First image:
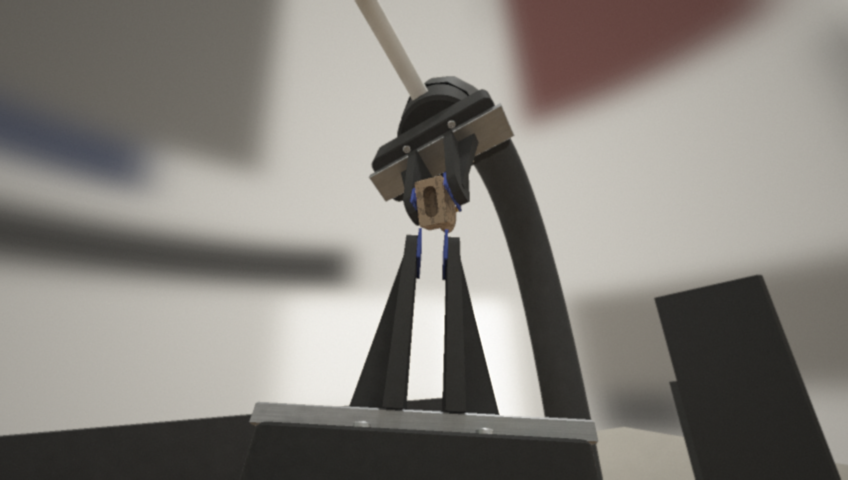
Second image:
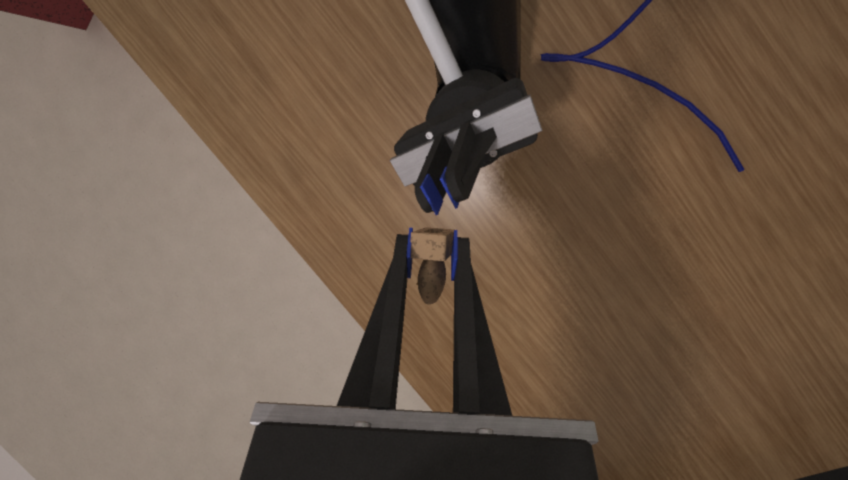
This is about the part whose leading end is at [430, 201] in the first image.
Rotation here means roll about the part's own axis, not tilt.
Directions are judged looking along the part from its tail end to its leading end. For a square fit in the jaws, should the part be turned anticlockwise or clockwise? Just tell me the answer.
Clockwise
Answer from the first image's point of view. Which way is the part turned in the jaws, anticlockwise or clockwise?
Clockwise
